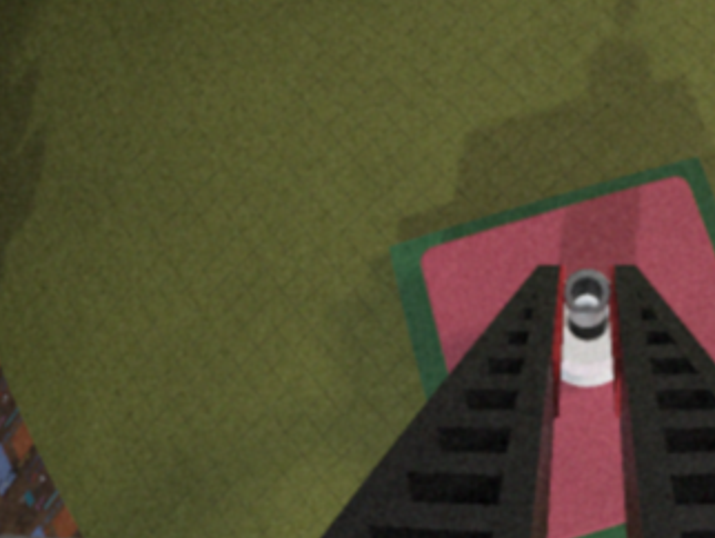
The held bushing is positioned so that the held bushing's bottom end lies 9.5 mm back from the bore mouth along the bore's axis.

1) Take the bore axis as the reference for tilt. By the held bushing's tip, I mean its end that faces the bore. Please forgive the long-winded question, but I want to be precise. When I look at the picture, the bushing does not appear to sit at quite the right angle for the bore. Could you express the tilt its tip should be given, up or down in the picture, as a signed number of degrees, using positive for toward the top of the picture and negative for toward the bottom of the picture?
-6°
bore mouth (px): x=587, y=319
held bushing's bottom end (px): x=586, y=307
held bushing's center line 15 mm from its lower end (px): x=586, y=299
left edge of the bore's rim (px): x=565, y=319
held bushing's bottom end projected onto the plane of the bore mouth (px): x=587, y=317
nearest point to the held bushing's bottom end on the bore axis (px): x=586, y=310
